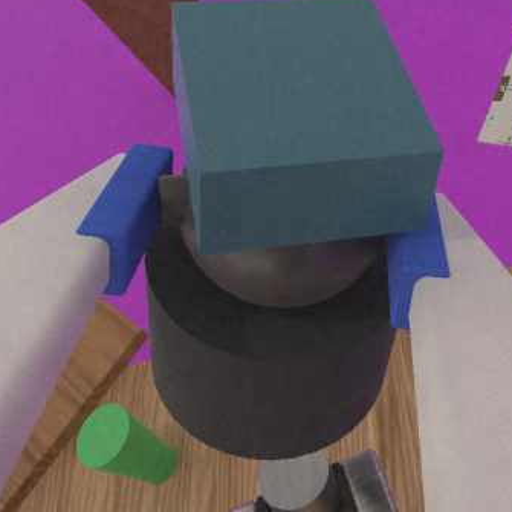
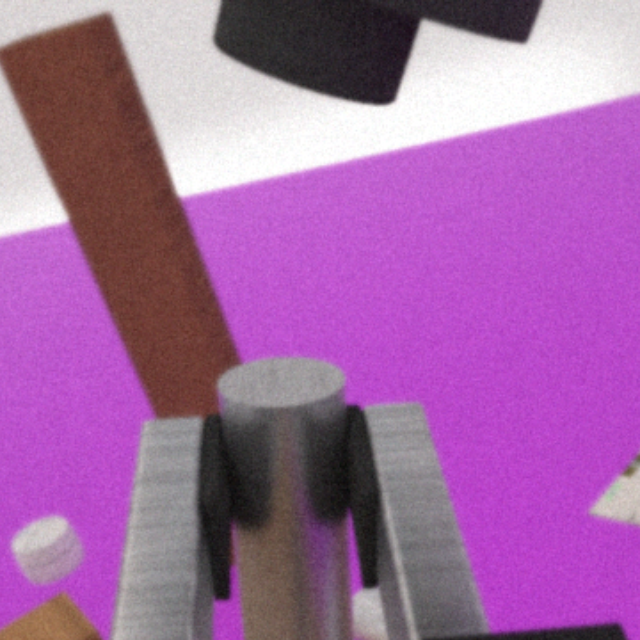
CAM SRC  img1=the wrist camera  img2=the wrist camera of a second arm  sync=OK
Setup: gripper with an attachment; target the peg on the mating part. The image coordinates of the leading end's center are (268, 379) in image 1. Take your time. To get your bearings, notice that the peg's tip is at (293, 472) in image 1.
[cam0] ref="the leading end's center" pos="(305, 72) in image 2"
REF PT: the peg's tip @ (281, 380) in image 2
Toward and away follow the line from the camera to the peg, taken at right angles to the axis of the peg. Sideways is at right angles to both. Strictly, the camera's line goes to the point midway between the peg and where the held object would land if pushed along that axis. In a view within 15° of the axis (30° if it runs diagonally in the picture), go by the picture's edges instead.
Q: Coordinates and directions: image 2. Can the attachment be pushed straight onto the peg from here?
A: No. Swing the attachment's back end 19° left and 4° away from the camera, pivoting on its leading end. Move the attachment 4.8 mm left. Then guide it straight on.
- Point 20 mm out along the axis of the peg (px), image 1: (267, 429)
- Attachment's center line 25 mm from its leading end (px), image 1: (275, 299)
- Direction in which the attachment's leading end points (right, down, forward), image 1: [-0.13, 0.75, 0.65]
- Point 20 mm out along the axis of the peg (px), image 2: (270, 221)
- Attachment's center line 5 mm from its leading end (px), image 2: (318, 23)
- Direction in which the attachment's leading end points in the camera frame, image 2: [-0.30, 0.81, 0.51]
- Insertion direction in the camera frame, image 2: [0.03, 0.87, 0.49]
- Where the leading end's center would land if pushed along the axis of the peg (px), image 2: (319, 377)
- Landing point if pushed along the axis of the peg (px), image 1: (313, 463)
